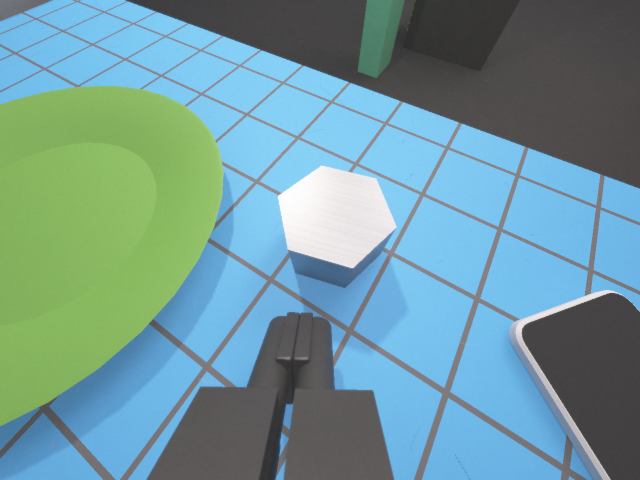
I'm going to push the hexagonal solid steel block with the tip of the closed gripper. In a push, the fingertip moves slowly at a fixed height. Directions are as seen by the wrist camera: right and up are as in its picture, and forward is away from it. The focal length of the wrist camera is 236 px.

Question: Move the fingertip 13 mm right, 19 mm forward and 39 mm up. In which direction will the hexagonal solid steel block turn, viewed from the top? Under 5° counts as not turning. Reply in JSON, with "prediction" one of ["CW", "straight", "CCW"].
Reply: {"prediction": "straight"}

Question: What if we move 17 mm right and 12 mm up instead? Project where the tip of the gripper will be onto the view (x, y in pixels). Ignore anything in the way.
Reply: [334, 308]

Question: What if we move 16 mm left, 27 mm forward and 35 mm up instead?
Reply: [277, 258]
